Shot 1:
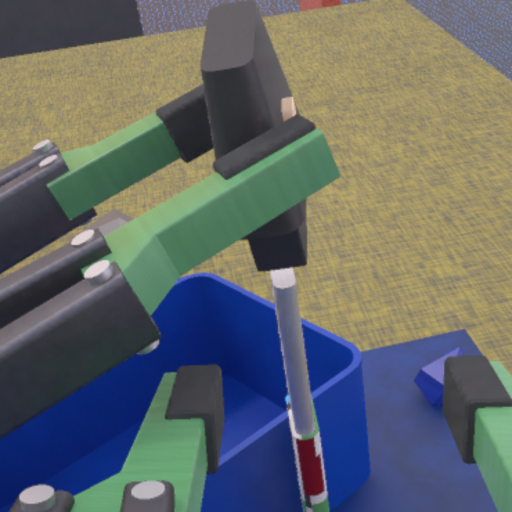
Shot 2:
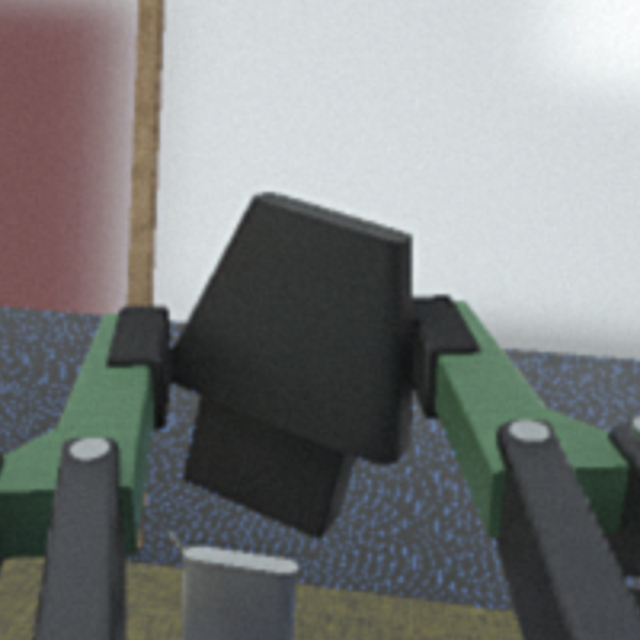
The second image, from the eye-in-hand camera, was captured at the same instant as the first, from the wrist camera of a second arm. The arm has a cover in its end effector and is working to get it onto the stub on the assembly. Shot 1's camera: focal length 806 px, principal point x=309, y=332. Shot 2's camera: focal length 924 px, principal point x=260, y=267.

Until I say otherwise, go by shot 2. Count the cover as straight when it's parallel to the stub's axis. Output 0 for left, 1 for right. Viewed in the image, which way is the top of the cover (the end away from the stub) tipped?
1

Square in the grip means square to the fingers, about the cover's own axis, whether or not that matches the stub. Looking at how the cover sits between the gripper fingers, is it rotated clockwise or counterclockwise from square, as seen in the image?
Clockwise

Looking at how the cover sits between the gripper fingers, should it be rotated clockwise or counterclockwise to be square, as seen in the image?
Counterclockwise

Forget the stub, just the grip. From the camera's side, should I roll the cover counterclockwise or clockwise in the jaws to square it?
counterclockwise

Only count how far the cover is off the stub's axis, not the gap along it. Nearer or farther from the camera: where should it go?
nearer

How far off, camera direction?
0.9 mm too far from the camera.

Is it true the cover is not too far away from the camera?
No

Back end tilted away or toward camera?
toward

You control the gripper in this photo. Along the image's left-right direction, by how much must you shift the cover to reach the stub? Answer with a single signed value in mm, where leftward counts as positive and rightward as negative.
+3.0 mm

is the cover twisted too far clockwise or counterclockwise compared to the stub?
clockwise
